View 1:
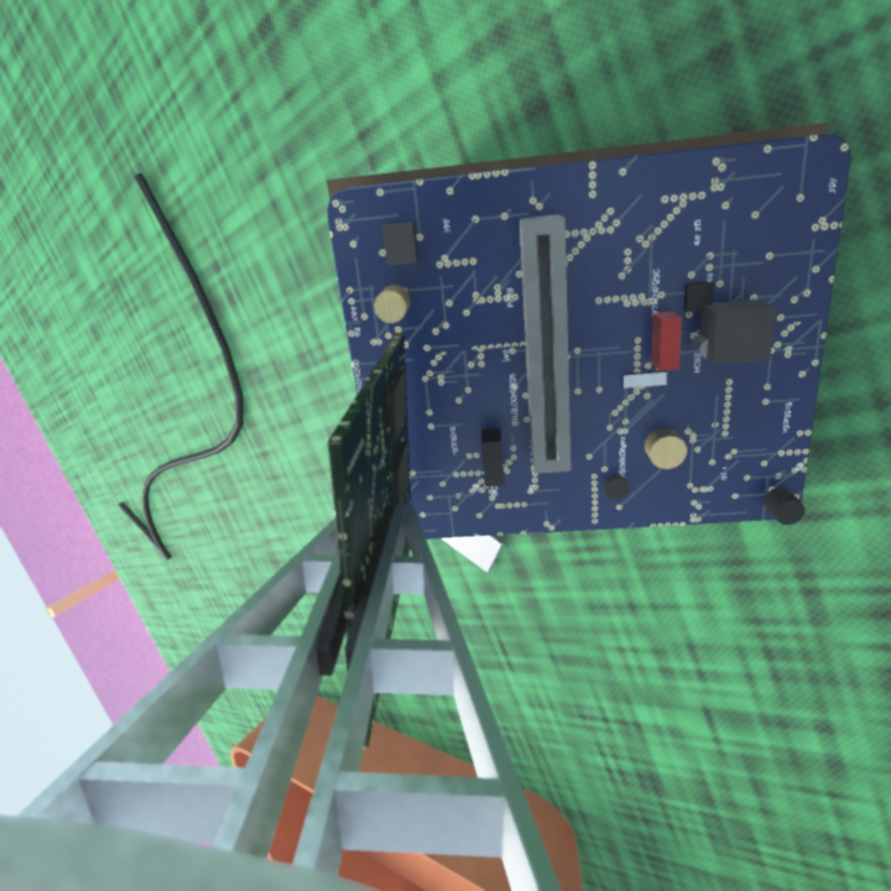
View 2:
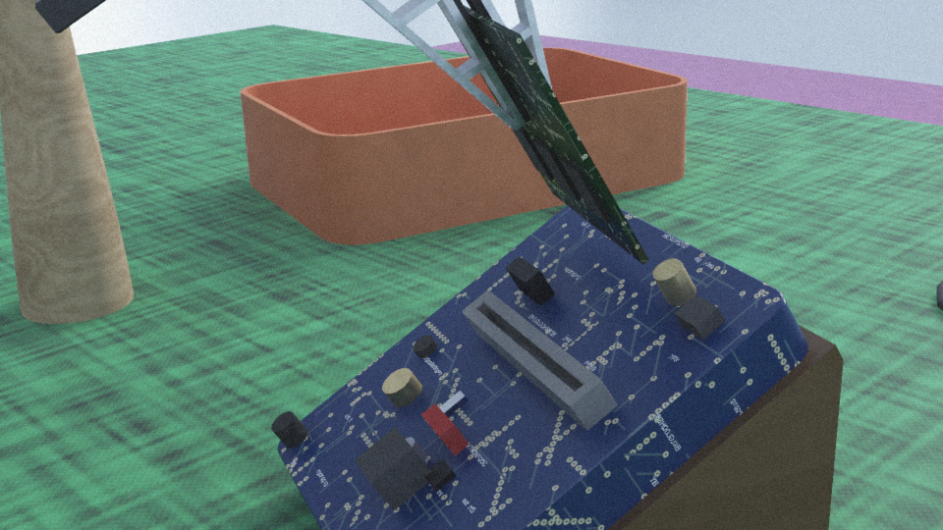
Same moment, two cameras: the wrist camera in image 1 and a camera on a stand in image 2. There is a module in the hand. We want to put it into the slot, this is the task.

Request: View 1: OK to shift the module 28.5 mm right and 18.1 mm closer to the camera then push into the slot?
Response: No. Twist the module 5° counterclockwise, as seen from its tail end. Then make that move, and slide it straight in.
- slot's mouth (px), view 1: [548, 355]
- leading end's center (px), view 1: [405, 439]
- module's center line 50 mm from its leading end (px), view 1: [359, 582]
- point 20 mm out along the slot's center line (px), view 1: [560, 387]
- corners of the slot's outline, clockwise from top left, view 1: [537, 235], [549, 234], [557, 459], [546, 460]
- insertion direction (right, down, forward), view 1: [0.06, -0.38, 0.92]
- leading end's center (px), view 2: [597, 225]
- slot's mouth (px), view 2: [525, 342]
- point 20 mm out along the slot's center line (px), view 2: [476, 272]
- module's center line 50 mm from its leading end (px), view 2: [487, 39]
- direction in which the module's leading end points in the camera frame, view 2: [0.49, 0.72, 0.50]
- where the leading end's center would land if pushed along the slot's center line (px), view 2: [600, 230]
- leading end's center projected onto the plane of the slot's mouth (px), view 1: [405, 435]
